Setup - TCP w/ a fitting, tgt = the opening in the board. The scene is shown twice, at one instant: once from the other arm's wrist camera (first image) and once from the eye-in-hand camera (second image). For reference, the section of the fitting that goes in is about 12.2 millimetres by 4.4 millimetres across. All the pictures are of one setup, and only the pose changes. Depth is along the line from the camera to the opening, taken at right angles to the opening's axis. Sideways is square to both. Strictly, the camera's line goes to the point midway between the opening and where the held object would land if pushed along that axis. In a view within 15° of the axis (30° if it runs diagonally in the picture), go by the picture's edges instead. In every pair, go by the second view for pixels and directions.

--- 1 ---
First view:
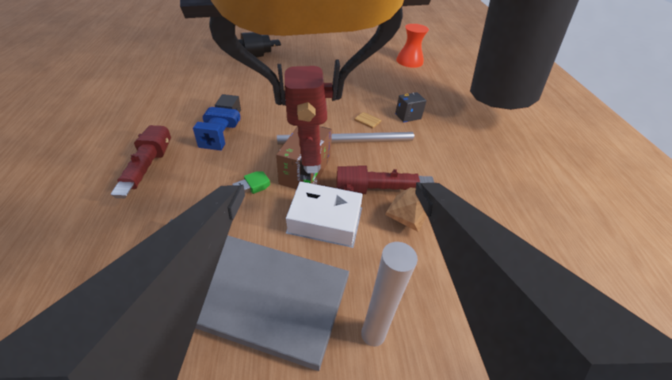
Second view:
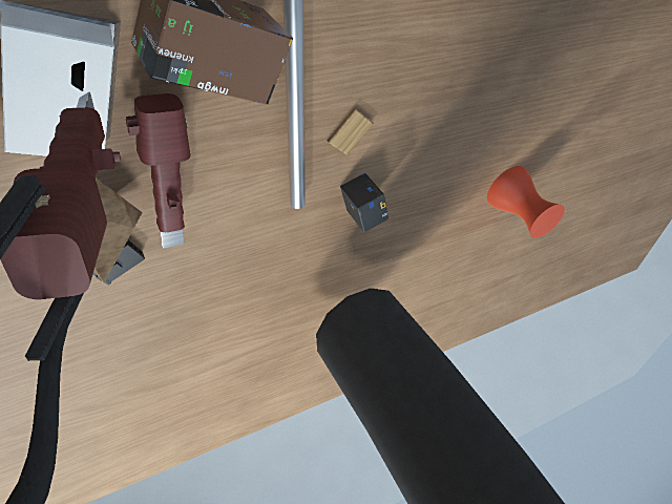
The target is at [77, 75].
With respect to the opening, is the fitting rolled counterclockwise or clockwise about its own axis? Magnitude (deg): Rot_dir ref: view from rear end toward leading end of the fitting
counterclockwise, 16°
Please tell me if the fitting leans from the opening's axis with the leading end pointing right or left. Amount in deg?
right, 8°

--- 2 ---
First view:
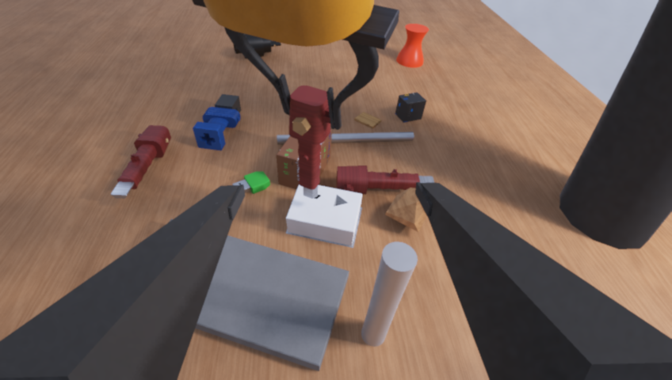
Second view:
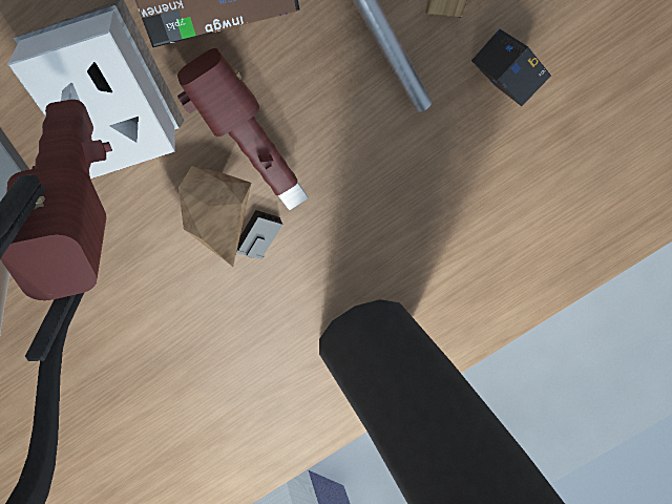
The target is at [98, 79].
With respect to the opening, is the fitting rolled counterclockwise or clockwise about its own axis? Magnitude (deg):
clockwise, 11°
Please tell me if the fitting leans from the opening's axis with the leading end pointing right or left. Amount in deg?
left, 3°
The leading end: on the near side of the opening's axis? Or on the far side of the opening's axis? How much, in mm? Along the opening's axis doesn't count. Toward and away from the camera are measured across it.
far side, 5.1 mm

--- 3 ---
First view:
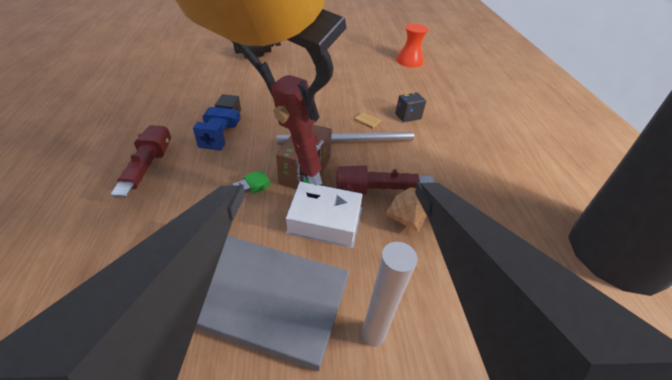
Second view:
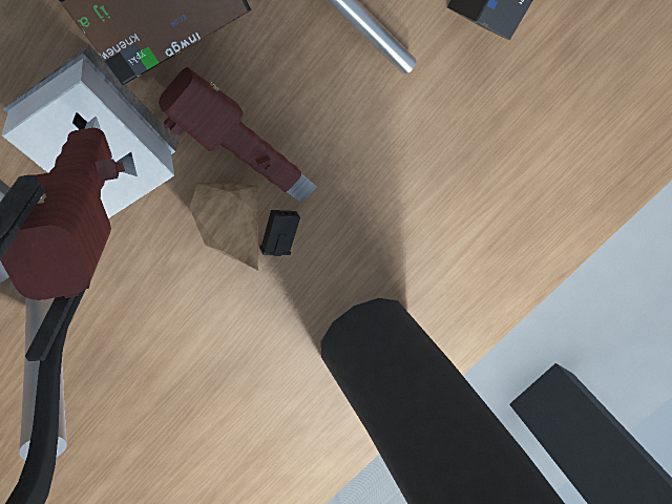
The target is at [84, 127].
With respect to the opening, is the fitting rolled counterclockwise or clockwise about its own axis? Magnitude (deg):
clockwise, 25°
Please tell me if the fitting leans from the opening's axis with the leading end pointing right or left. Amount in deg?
right, 7°
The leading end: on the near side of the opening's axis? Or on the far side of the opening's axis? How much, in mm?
near side, 4.0 mm

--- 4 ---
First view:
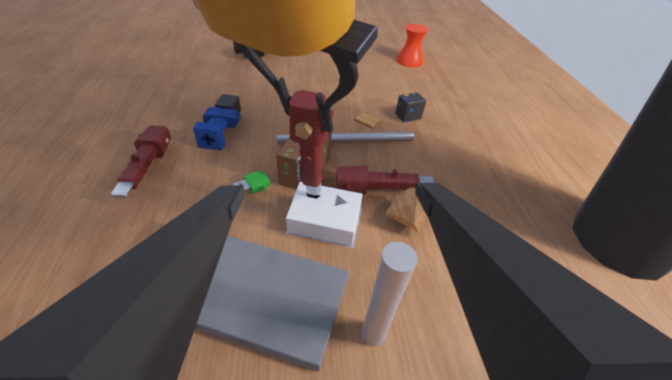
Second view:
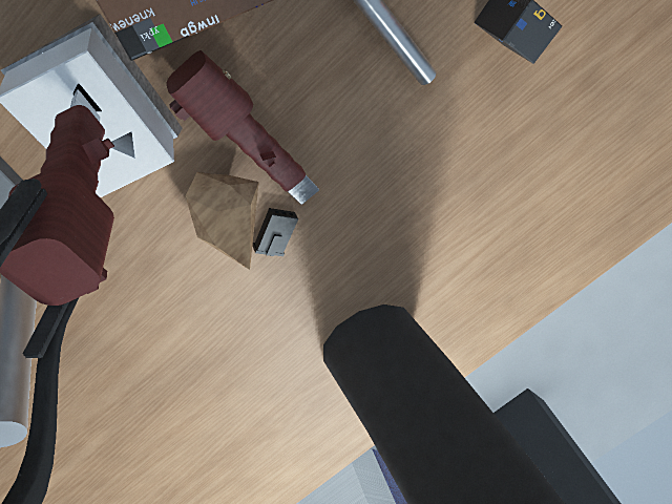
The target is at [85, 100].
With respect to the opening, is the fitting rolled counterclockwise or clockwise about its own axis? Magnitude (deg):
clockwise, 1°
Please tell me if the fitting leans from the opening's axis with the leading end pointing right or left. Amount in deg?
0°
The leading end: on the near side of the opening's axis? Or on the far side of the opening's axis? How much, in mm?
0.0 mm

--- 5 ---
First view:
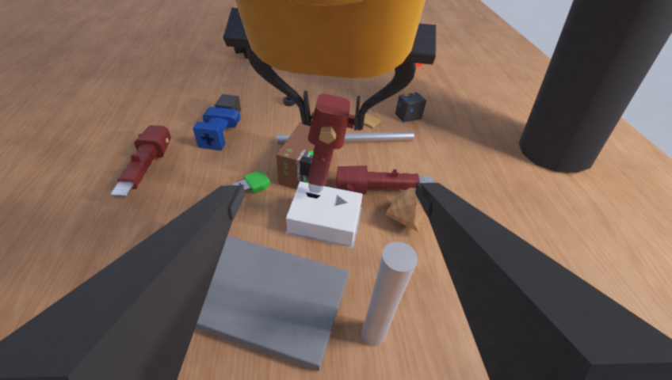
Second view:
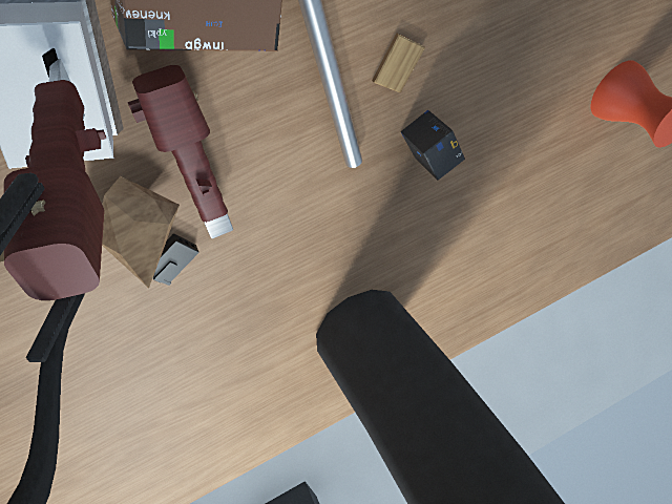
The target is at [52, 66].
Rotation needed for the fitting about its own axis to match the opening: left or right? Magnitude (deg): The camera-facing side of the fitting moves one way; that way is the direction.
right, 6°
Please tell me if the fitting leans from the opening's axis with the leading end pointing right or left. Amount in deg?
left, 3°
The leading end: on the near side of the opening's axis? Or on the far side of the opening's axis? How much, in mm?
far side, 0.2 mm

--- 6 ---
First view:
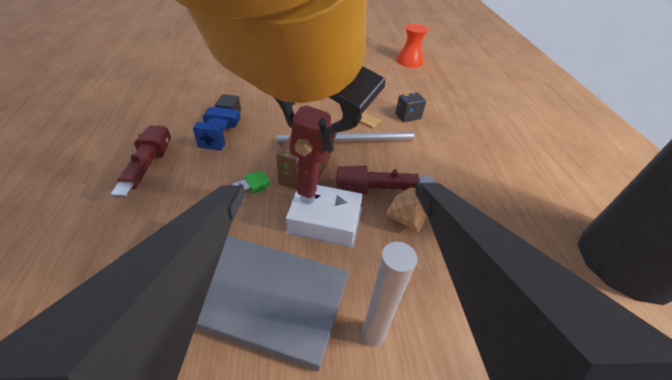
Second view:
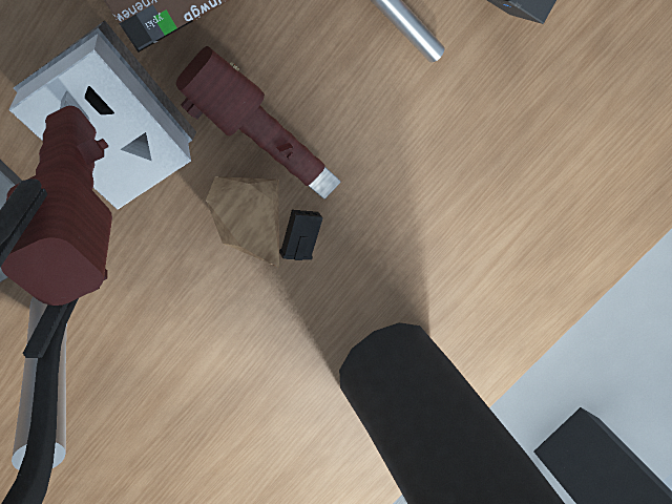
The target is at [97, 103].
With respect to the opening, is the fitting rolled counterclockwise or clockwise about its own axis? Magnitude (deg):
clockwise, 8°
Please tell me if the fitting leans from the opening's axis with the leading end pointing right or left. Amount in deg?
left, 3°
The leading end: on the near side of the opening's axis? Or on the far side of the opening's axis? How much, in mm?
far side, 3.5 mm
